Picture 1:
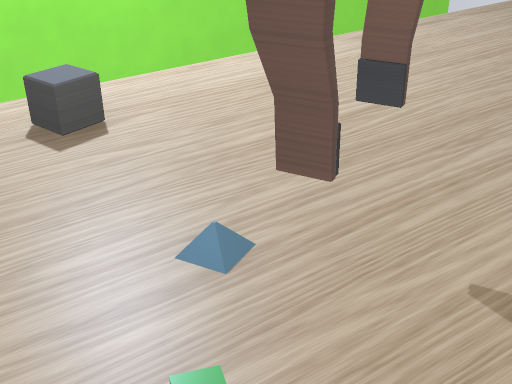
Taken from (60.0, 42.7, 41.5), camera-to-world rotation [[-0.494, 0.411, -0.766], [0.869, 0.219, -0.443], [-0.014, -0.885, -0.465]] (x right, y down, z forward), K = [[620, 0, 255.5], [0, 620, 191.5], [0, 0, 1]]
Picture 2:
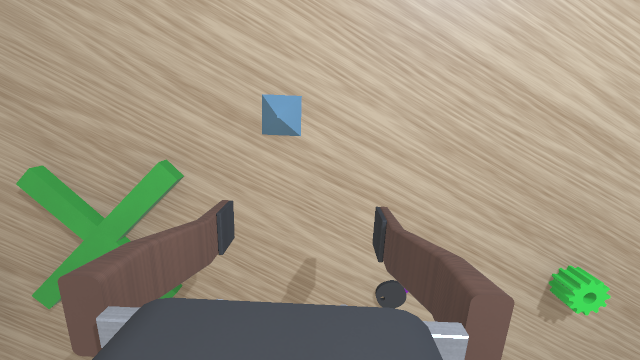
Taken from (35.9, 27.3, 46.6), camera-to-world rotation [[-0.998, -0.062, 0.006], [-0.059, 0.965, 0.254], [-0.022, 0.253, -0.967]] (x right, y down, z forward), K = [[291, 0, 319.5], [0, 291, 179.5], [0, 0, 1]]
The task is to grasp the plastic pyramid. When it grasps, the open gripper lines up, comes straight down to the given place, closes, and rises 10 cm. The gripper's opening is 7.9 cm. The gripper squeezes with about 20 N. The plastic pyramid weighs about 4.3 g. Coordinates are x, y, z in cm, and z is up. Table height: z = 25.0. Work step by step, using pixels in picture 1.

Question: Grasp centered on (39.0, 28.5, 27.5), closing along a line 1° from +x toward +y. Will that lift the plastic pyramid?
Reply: Open fingertips: (168, 246) and (257, 172)
Their height above the table: 2.5 cm
Way in: clear.
Between the pads: nothing. They close 0.8 cm short of it.
Answer: No
